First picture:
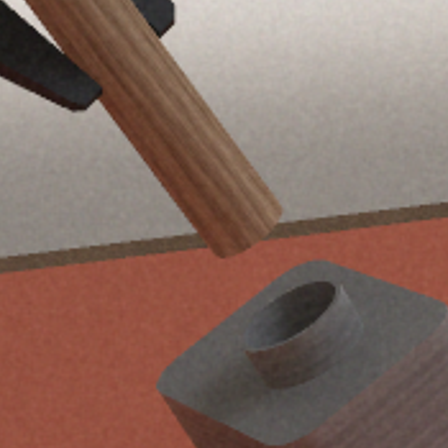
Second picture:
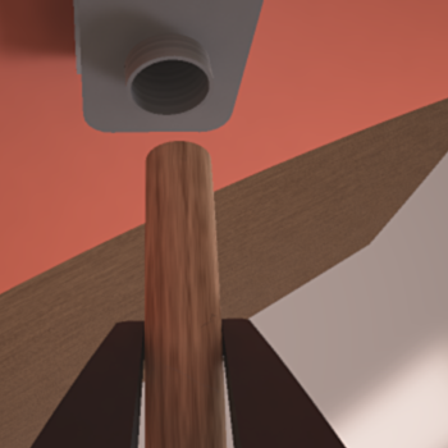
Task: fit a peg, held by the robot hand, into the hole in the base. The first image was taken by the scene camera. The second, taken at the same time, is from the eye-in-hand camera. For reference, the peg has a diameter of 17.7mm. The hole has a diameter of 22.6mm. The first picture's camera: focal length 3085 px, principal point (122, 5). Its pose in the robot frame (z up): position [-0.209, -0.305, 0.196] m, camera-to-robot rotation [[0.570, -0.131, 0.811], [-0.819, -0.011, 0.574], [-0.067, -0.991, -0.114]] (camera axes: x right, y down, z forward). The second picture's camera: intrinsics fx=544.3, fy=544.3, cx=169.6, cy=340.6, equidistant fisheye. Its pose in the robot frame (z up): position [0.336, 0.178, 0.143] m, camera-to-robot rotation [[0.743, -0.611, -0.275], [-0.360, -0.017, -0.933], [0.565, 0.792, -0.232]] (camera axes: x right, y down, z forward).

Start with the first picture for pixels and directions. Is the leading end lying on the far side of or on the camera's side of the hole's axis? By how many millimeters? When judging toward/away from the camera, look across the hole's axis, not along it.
4.9 mm to the camera's side
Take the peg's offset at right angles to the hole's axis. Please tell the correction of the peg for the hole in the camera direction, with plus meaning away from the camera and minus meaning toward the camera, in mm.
+4.9 mm
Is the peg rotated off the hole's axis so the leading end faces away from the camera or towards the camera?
Away
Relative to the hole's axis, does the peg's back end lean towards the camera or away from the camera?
Towards
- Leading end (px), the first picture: (247, 229)
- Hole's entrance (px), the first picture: (289, 314)
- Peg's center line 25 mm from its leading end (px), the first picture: (181, 140)
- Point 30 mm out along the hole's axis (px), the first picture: (219, 203)
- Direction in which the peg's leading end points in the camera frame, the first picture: [0.56, 0.77, 0.31]
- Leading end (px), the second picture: (178, 161)
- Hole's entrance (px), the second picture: (170, 88)
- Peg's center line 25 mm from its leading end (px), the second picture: (180, 241)
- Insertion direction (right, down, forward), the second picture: [-0.09, -0.94, 0.33]
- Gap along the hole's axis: 23.4 mm
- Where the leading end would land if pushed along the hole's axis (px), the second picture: (170, 101)
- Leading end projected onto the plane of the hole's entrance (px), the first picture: (302, 316)
